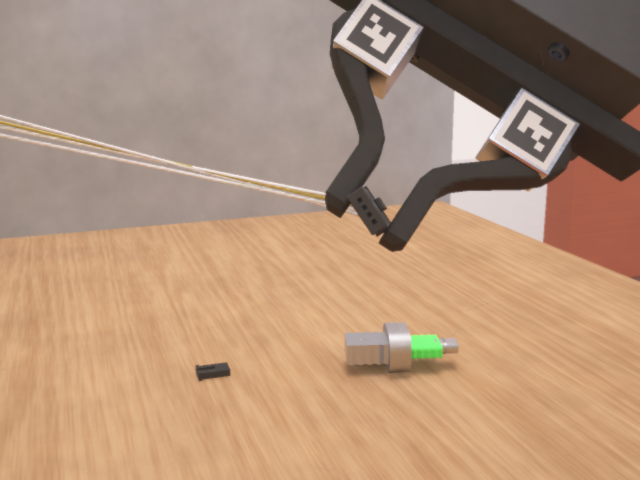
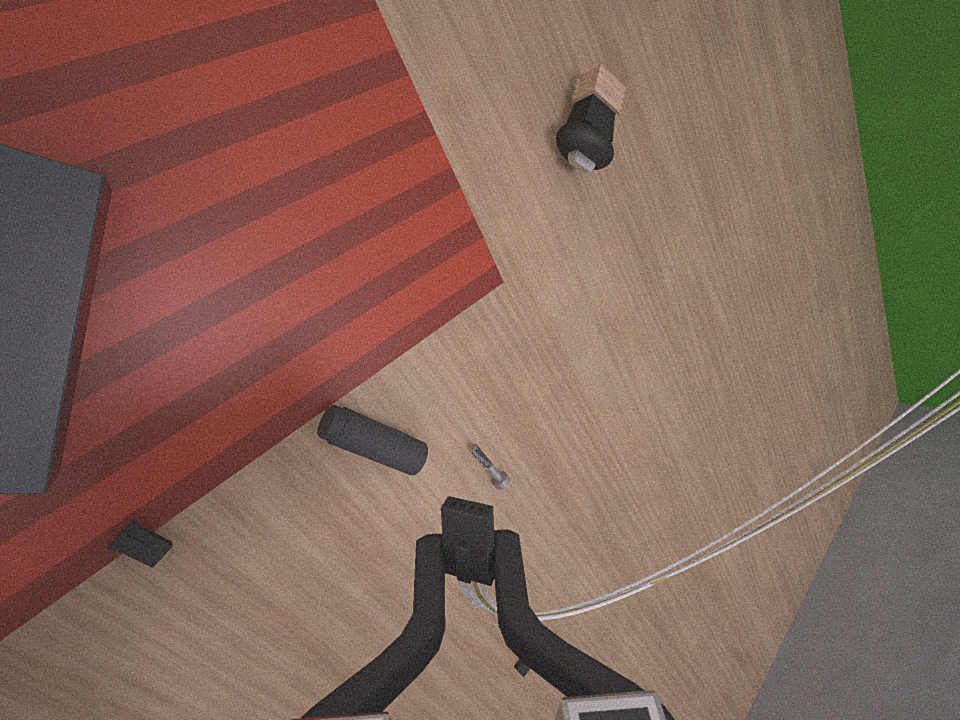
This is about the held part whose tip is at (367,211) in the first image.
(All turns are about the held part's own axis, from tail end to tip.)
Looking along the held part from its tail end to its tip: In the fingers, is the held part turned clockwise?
no
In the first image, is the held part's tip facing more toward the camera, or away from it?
toward
